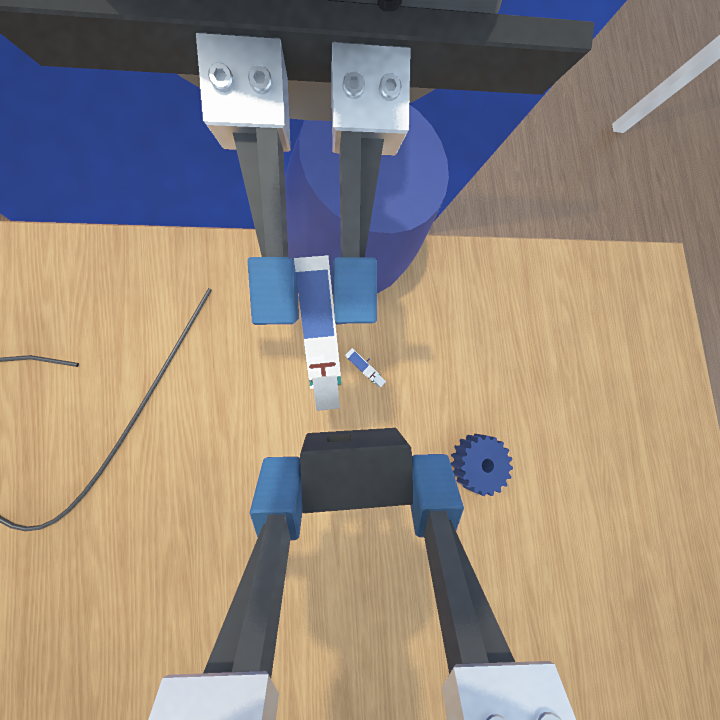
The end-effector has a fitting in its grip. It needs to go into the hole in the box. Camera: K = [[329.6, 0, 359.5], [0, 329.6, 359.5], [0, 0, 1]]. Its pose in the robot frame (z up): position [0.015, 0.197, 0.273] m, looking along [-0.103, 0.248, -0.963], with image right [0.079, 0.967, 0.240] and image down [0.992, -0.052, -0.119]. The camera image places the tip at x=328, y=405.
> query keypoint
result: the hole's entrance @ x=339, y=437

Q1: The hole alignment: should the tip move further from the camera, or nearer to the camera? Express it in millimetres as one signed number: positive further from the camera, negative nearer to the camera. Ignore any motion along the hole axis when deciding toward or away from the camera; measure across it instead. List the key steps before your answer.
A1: Tip at x=328, y=405, hole at x=339, y=437
Gap along the axis ≈ 10.0 mm
Pushed straight in, it lands at x=329, y=440
Its miss has a component of 2.0 px nearer to the camera
Scale that way ≈ 0.98 px/mm
Offset = 2.0 / 0.98 = 2.0 mm
=> 2.0
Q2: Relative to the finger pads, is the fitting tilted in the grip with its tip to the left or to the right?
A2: Right
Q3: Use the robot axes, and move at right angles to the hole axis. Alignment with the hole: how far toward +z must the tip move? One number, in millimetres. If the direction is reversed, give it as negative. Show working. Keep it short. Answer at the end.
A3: Move to the right ≈ 2.7 mm, along [0.03, 0.99, 0.16]
Move further from the camera ≈ 2.1 mm, along [-0.15, 0.16, -0.97]
z: 2.7 × 0.16 + 2.1 × -0.97 = -1.6 mm
=> -1.6
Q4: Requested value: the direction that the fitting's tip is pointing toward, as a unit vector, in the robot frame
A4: [0.95, 0.09, -0.30]
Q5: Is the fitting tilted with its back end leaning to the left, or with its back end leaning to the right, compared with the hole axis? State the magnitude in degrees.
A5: Left, 3°
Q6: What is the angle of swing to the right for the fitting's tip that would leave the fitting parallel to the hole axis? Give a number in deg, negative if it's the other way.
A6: -3
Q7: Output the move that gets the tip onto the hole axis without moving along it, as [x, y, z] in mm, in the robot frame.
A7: [-0.2, 3.0, -1.6]
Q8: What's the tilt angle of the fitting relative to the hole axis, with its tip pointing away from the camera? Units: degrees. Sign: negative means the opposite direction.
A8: 9
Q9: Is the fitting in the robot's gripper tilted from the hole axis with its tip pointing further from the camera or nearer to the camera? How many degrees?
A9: Further, 9°
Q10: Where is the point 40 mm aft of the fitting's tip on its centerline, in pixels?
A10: x=311, y=259
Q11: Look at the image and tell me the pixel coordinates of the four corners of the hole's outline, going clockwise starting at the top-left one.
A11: x=327, y=435, x=350, y=434, x=351, y=440, x=327, y=442
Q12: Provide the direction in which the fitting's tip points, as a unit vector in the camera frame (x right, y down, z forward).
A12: [0.09, 0.97, 0.21]
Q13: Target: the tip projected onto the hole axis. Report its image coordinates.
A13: x=337, y=404
